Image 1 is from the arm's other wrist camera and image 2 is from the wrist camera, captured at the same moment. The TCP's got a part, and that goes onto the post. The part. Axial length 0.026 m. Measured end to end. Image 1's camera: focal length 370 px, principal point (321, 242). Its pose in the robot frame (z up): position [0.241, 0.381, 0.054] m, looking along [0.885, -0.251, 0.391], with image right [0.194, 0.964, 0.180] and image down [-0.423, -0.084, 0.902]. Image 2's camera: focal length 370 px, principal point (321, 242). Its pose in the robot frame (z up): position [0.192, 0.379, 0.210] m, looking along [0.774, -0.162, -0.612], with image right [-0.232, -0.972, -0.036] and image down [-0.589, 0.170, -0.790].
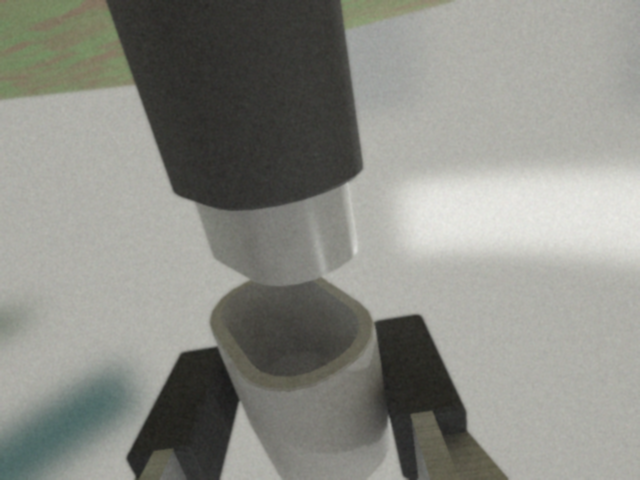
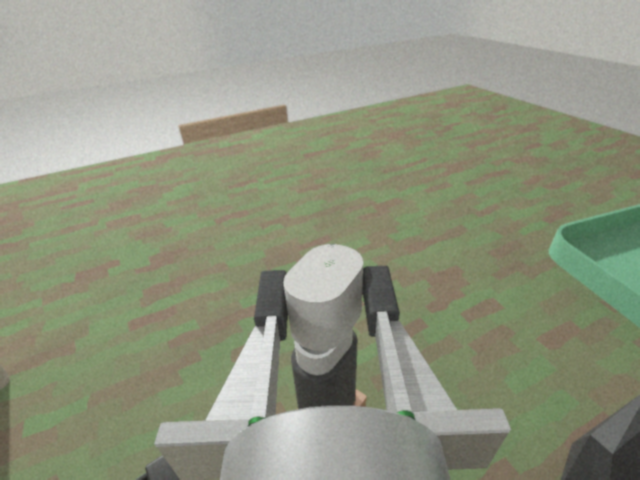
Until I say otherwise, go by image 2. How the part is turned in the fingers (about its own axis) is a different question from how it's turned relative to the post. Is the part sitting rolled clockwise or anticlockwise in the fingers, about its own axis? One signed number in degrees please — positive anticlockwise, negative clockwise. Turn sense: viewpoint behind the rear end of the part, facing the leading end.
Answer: -32
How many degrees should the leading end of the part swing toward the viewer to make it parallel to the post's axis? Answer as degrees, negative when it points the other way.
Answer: -3
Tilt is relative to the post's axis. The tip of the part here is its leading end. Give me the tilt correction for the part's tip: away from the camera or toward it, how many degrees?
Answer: Away from the camera, 3°
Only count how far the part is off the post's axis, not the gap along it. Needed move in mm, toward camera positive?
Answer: -2.9 mm
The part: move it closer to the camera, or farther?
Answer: Farther
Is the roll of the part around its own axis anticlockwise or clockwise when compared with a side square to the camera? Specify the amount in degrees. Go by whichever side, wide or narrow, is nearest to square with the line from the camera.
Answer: 32° clockwise
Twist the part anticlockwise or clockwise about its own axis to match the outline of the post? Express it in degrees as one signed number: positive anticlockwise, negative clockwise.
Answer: -7
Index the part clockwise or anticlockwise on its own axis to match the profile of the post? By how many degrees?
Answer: 7° clockwise
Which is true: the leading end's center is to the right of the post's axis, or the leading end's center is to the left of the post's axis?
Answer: right
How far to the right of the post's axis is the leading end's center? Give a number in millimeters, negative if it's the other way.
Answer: +1.6
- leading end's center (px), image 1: (284, 315)
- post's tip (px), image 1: (280, 247)
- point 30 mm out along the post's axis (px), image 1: (313, 379)
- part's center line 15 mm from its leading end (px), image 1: (302, 376)
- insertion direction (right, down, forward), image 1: [-0.18, -0.90, -0.39]
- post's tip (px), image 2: (324, 331)
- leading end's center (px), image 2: (327, 318)
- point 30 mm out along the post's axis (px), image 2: (321, 282)
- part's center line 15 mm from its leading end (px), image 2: (325, 291)
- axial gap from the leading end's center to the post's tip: 11.9 mm
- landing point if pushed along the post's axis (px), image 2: (327, 336)
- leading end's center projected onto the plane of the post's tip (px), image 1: (269, 255)
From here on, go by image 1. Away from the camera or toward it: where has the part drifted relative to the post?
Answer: Toward it
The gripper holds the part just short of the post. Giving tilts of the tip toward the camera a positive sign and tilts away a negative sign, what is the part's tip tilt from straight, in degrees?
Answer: +3°
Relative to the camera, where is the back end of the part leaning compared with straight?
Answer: Away from the camera
